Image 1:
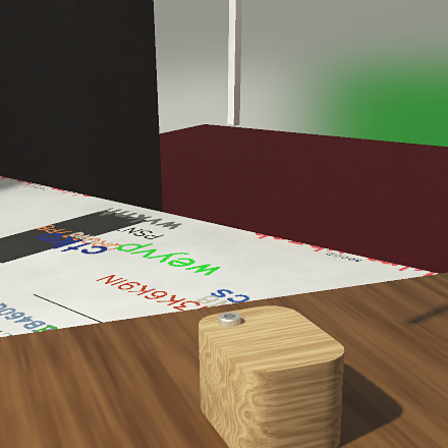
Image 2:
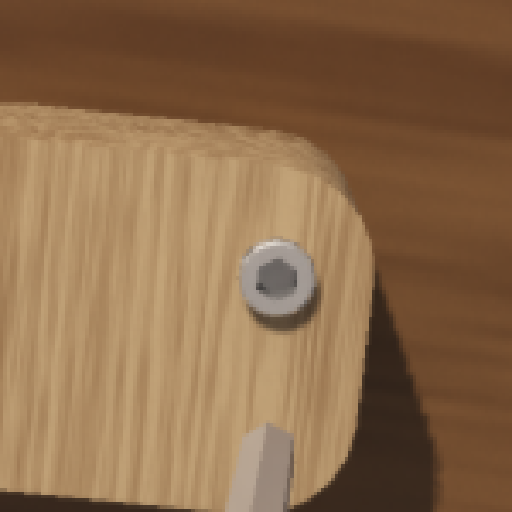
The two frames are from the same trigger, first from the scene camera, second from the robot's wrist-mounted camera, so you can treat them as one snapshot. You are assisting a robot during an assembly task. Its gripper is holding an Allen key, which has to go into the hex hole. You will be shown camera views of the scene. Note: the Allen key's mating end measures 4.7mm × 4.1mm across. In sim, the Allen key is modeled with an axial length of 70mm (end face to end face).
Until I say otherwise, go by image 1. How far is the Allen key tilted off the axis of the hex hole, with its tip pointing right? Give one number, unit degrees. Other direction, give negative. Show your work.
Tip at (233, 124)
30 mm back along its center line: (235, 32)
If it were straight, that would be at (232, 31)
The difference has a component of 2.2 px right
At about 3.1 px/mm, that's 2.2 / 3.1 = 0.7 mm
Its back end leans asin(0.7 / 30) = 1° that way, so its tip points left
=> -1
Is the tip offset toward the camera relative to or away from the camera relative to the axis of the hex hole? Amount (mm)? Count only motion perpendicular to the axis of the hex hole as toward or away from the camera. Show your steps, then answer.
Tip at (233, 124), hex hole at (229, 315)
Gap along the axis ≈ 71.8 mm
Pushed straight in, it lands at (235, 317)
Its miss has a component of 1.5 px toward the camera
Scale that way ≈ 0.99 px/mm
Offset = 1.5 / 0.99 = 1.5 mm
=> toward, 1.5 mm
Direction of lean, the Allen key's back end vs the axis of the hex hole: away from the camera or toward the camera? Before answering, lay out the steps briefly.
If it were straight, the Allen key would be seen about 81° from end-on
It's seen about 78° from end-on
Its back end leans 81 - 78 = 3° toward the camera, so its tip points away from the camera
=> toward
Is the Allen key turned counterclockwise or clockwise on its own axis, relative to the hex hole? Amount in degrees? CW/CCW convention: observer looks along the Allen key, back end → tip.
counterclockwise, 8°
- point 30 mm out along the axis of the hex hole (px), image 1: (228, 240)
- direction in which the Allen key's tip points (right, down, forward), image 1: [0.06, 0.90, 0.44]
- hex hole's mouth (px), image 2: (277, 280)
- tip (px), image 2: (268, 449)
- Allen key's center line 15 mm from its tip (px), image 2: (260, 498)
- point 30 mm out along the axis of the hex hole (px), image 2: (284, 333)
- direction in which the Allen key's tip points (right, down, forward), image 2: [0.06, -0.22, 0.97]
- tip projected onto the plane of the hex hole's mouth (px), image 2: (256, 290)
